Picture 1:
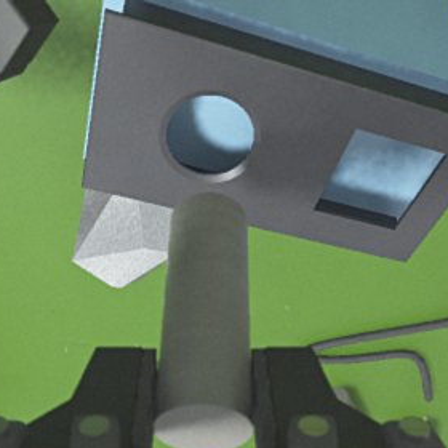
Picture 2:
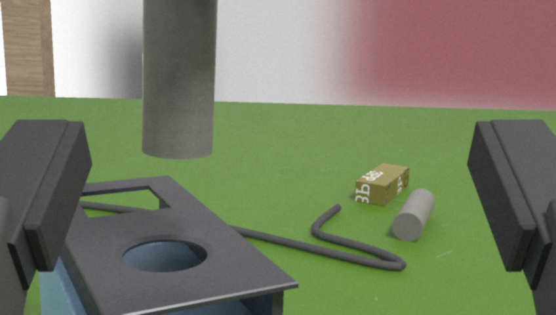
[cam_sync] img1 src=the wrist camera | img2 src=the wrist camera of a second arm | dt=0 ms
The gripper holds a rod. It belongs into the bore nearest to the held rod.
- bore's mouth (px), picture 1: (209, 139)
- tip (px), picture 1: (208, 223)
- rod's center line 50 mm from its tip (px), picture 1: (203, 414)
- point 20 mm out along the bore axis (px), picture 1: (209, 191)
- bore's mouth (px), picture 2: (165, 252)
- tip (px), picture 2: (177, 150)
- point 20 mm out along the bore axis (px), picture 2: (164, 177)
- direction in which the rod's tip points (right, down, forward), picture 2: [-0.06, 0.97, 0.25]
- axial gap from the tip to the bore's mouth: 26.4 mm
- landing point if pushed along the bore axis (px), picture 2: (177, 248)
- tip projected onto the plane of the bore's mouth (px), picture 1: (209, 153)
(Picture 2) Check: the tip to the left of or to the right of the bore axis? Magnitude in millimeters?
right, 3.2 mm
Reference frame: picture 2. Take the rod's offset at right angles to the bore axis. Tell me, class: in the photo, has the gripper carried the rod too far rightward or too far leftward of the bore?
It has carried it too far rightward.
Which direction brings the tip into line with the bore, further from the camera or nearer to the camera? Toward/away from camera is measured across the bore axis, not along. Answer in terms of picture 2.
nearer
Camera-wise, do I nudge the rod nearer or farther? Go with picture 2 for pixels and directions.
nearer
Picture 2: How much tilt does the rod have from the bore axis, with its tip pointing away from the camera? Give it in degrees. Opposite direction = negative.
0
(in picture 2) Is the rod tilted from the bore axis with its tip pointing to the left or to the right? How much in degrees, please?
left, 1°
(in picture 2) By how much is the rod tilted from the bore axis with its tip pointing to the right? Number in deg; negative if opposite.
-1
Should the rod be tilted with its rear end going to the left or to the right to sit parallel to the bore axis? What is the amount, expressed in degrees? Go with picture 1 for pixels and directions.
right, 1°
